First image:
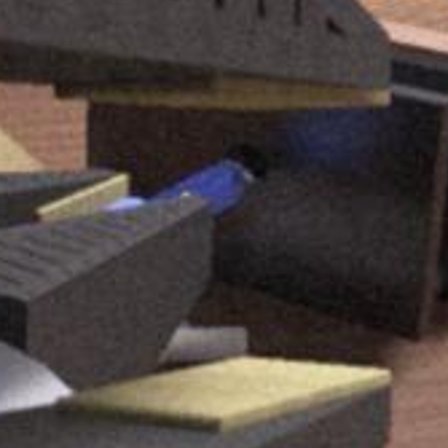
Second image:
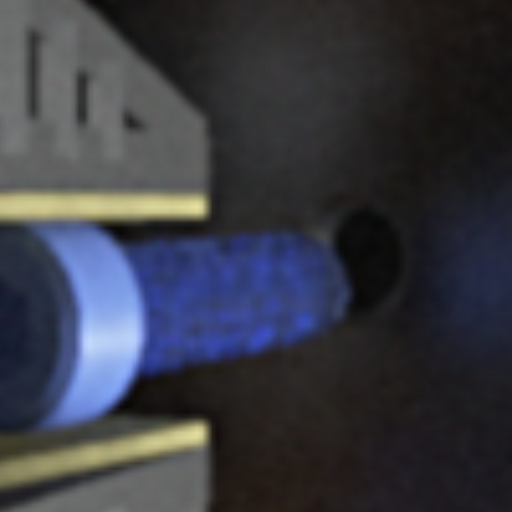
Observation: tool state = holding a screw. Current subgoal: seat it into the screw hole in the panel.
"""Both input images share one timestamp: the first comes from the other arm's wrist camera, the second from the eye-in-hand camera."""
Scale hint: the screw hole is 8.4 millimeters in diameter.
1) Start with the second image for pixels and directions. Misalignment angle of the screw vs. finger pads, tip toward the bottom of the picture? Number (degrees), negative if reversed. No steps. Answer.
-2

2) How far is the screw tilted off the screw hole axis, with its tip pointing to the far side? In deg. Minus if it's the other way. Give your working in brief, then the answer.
Tip at (298, 287)
30 mm back along its center line: (48, 319)
If it were straight, that would be at (66, 305)
The difference has a component of 18.5 px to the far side
At about 14.36 px/mm, that's 18.5 / 14.36 = 1.3 mm
Its back end leans asin(1.3 / 30) = 2° that way, so its tip points to the near side
Answer: -2

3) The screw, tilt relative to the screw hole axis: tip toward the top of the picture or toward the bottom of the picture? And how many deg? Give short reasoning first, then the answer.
Tip at (298, 287)
30 mm back along its center line: (48, 319)
If it were straight, that would be at (66, 305)
The difference has a component of 13.2 px toward the bottom of the picture
At about 17.29 px/mm, that's 13.2 / 17.29 = 0.8 mm
Its back end leans asin(0.8 / 30) = 2° that way, so its tip points toward the top of the picture
Answer: up, 2°

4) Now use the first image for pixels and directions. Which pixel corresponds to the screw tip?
(230, 180)

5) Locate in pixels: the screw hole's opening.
(246, 166)

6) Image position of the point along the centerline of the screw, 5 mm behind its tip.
(216, 188)

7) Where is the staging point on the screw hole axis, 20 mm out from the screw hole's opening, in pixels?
(185, 194)

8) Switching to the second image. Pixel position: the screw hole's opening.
(349, 259)

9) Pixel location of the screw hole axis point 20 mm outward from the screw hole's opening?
(220, 266)

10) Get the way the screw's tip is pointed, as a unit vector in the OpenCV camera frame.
[0.55, -0.05, 0.84]

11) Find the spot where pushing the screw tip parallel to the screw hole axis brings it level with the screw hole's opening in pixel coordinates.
(347, 283)

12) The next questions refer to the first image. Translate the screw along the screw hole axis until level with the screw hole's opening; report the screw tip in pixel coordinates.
(254, 169)

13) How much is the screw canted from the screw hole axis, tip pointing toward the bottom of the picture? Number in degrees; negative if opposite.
-3
